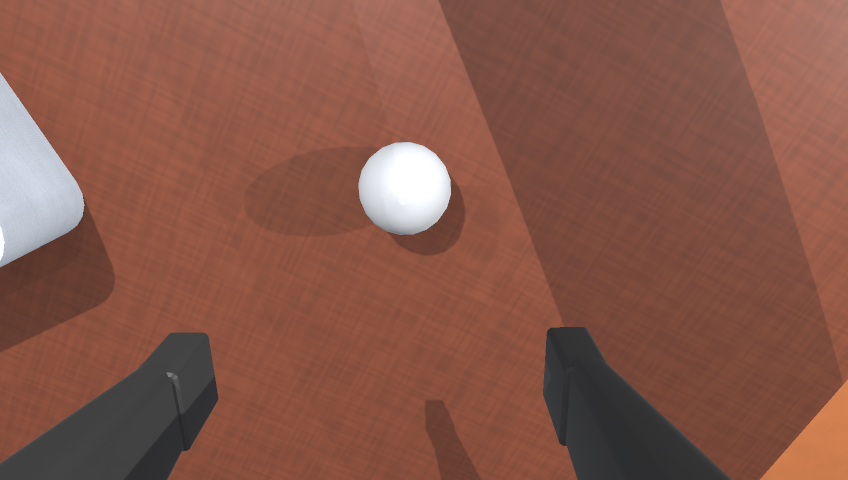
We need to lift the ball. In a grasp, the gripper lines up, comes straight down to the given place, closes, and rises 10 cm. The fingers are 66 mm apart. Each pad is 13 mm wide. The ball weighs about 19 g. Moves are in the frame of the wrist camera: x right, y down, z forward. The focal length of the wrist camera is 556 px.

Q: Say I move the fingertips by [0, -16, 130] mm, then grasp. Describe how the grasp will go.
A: The fingers miss it, and close on air.

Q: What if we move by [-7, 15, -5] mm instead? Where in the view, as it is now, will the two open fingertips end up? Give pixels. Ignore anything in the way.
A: [169, 448] and [513, 444]

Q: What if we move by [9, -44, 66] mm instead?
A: [319, 181] and [526, 178]

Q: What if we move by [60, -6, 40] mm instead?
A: [491, 312] and [734, 309]

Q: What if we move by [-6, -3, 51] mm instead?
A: [260, 317] and [486, 314]

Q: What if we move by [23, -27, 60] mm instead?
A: [362, 236] and [577, 233]

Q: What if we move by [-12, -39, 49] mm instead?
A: [237, 192] and [466, 188]

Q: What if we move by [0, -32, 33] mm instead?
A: [261, 216] and [517, 212]

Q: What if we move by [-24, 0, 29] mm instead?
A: [164, 341] and [426, 337]
